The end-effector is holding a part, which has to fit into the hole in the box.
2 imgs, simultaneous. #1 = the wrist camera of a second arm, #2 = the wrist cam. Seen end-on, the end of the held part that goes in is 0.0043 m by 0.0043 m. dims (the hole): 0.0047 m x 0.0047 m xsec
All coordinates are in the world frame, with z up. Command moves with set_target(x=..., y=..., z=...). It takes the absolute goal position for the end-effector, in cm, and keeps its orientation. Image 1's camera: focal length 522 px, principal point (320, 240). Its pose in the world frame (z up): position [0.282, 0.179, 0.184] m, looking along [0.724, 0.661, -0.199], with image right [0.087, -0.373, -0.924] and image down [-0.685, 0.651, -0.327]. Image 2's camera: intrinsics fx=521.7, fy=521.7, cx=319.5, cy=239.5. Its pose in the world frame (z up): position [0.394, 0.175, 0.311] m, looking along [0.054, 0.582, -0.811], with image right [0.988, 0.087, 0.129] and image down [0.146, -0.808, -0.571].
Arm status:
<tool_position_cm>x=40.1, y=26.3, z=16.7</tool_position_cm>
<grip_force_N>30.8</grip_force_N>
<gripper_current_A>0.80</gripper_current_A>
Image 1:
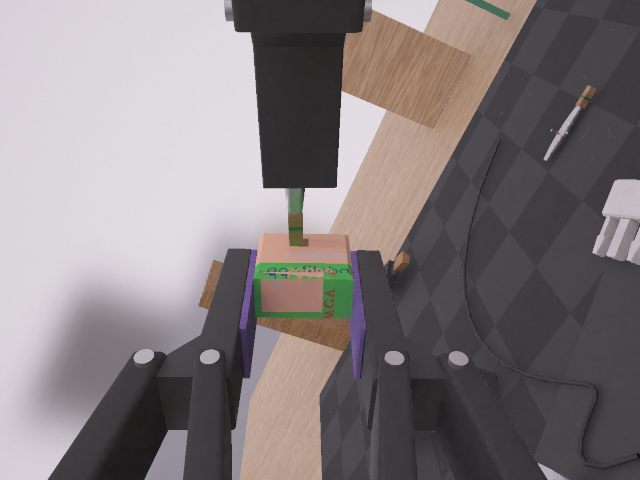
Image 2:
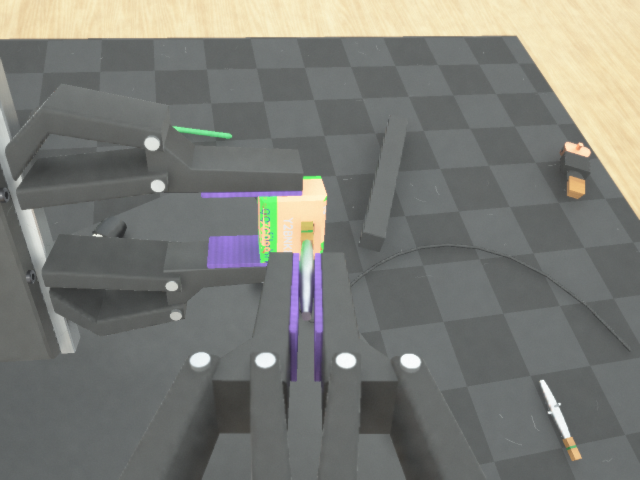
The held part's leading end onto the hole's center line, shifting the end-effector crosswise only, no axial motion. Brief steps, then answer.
Now at x=40.1, y=26.3, z=16.7
Move by x=0.1, y=0.0, z=-0.2
x: 40.1 + 0.1 = 40.2
y: 26.3 + 0.0 = 26.3
z: 16.7 - 0.2 = 16.5
=> set_target(x=40.2, y=26.3, z=16.5)
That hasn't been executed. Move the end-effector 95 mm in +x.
set_target(x=49.6, y=26.3, z=16.7)
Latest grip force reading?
30.8 N
